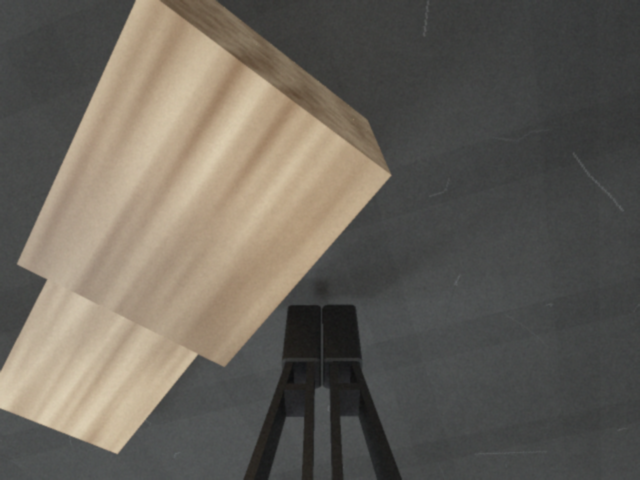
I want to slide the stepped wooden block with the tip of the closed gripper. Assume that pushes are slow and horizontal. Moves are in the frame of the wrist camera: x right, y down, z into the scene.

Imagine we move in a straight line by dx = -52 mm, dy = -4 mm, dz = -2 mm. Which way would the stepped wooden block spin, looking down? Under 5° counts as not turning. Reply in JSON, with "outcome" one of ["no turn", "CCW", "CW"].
{"outcome": "CW"}
